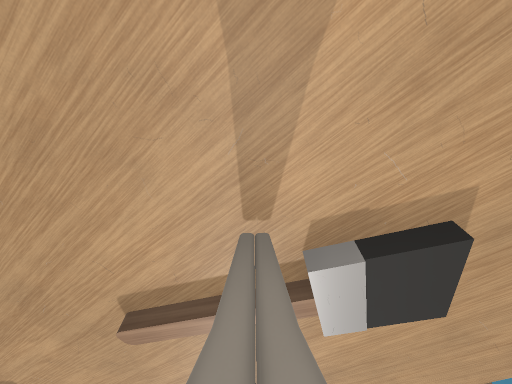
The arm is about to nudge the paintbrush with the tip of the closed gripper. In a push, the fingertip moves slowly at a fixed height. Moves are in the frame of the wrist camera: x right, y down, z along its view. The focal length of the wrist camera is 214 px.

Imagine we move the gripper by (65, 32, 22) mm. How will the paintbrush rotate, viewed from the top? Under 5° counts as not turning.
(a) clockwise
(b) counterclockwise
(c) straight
a

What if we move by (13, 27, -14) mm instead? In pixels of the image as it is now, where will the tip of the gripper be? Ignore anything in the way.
(288, 325)

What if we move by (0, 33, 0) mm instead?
(254, 317)

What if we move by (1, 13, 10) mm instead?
(255, 264)

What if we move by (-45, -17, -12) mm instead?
(140, 208)
